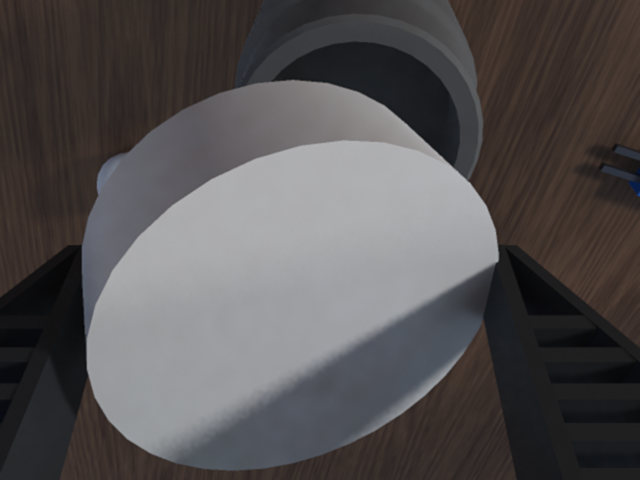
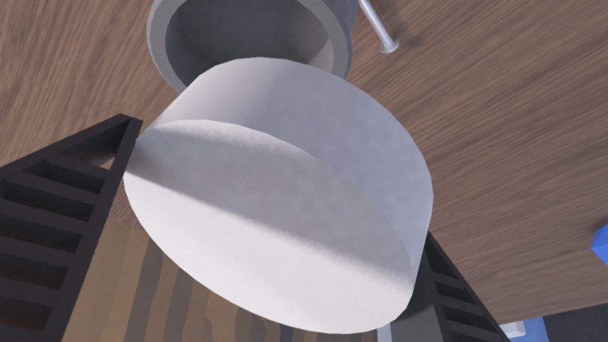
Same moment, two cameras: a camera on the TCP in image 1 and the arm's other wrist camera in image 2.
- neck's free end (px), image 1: x=354, y=145
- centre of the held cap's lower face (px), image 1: x=274, y=253
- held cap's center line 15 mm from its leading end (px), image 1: x=311, y=331
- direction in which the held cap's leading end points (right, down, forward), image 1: [-0.34, -0.56, 0.76]
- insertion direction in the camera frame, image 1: [0.04, -0.60, 0.80]
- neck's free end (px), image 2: x=250, y=59
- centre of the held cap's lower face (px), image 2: x=295, y=178
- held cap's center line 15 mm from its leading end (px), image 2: x=258, y=243
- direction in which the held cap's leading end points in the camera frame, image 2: [0.37, -0.66, 0.66]
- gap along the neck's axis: 26.5 mm
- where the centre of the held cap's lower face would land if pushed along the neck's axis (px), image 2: x=300, y=71
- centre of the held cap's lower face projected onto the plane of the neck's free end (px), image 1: x=291, y=155
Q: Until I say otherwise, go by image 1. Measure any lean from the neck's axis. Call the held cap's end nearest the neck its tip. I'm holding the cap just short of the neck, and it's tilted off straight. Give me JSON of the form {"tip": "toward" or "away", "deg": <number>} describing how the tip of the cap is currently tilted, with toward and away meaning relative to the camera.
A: {"tip": "away", "deg": 2}
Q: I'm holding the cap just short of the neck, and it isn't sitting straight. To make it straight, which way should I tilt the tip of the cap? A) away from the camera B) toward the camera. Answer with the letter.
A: B
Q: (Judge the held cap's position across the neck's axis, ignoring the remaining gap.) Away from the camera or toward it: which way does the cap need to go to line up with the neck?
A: toward
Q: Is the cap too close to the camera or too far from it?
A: Too far
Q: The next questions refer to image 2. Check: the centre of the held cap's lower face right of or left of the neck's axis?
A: right
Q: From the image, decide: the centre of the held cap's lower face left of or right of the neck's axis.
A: right
